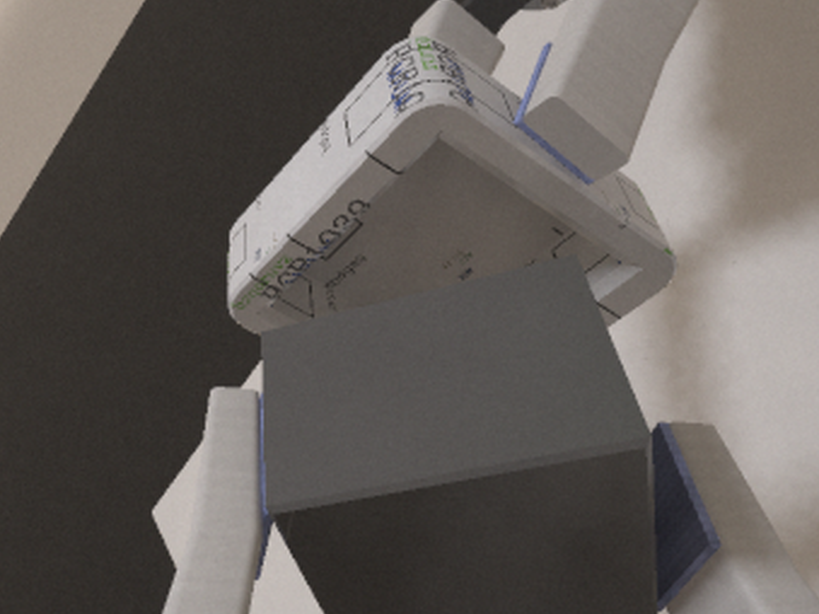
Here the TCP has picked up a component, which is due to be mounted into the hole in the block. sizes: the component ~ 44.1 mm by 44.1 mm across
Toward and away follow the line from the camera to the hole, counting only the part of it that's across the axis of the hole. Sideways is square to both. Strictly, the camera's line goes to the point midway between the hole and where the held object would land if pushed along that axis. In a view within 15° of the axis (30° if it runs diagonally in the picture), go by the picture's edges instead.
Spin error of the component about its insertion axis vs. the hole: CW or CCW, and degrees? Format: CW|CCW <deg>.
CW 35
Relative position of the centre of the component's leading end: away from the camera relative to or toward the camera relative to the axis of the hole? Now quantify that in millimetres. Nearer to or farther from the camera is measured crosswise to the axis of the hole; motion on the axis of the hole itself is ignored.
Toward, 6.2 mm
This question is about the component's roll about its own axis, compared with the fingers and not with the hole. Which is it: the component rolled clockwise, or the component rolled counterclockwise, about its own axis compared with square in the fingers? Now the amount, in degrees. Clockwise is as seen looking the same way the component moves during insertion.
Counterclockwise, 25°
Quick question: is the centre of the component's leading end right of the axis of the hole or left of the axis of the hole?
Left
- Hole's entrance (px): (440, 292)
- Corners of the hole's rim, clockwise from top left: (269, 313), (441, 144), (626, 270), (440, 405)
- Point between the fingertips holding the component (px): (447, 442)
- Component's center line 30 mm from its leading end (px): (470, 554)
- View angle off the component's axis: 48°
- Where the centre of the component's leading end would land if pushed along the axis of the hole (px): (412, 273)
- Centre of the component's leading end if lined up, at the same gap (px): (468, 410)
